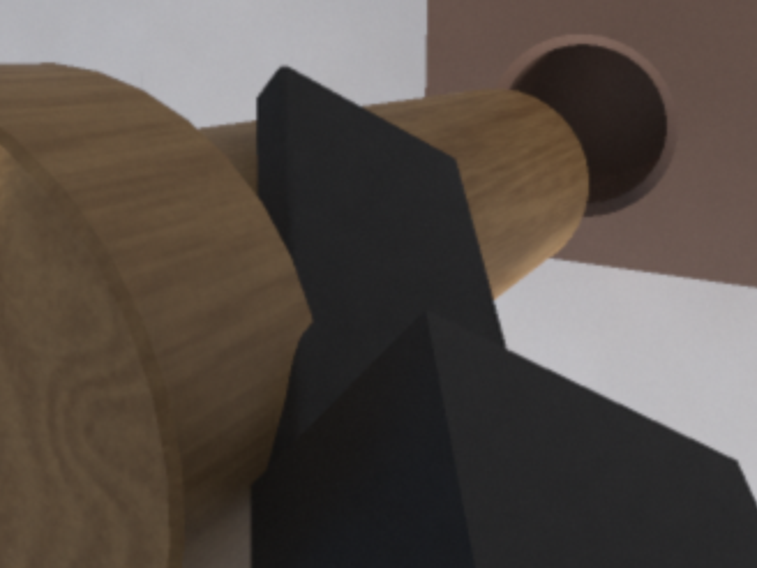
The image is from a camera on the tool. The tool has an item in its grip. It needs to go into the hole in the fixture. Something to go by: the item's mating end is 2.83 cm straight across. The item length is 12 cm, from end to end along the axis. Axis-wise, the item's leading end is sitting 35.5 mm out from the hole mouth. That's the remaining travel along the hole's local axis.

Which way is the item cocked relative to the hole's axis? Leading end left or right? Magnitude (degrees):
0.0 degrees
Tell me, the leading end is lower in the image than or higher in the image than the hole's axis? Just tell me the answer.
Lower
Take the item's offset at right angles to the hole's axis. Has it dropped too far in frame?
Yes
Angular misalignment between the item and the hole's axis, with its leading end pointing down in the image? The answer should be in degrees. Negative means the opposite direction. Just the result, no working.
7.7
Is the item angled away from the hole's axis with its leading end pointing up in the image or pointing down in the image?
Down
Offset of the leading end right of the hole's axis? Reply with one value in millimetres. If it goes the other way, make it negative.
-5.0
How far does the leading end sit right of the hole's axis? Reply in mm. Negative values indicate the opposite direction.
-5.0
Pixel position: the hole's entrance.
(579, 127)
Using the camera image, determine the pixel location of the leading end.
(493, 181)
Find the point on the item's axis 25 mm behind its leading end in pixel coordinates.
(440, 203)
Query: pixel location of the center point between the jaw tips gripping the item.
(248, 257)
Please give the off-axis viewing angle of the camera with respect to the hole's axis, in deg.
16.9
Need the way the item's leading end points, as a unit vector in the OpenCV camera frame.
[0.46, -0.13, 0.88]
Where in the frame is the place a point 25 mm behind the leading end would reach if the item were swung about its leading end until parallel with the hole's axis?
(438, 228)
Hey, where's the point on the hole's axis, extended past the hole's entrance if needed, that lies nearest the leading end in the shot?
(526, 175)
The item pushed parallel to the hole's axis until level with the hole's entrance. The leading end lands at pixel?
(550, 133)
